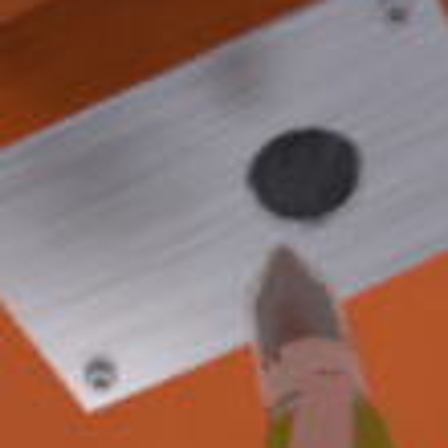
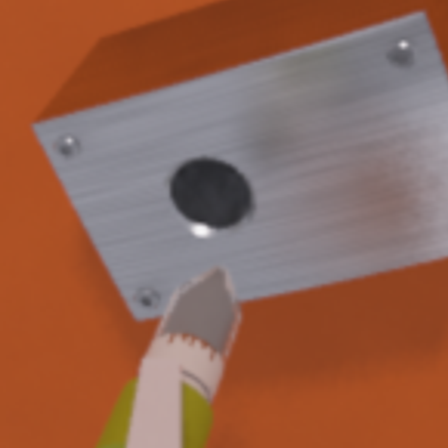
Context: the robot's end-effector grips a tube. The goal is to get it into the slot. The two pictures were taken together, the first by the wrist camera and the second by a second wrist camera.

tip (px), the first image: (279, 252)
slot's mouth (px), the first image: (306, 180)
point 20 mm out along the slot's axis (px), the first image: (332, 269)
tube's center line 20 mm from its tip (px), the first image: (305, 361)
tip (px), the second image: (220, 272)
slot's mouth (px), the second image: (209, 197)
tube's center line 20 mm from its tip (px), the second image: (189, 351)
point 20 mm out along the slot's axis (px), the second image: (179, 265)
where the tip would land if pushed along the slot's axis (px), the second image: (243, 211)
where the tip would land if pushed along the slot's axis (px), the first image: (260, 172)

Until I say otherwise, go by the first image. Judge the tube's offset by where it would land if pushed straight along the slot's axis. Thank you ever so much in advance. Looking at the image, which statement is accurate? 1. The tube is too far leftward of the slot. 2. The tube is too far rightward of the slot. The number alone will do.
1

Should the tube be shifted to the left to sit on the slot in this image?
No

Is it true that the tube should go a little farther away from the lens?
Yes

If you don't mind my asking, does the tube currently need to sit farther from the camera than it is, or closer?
farther
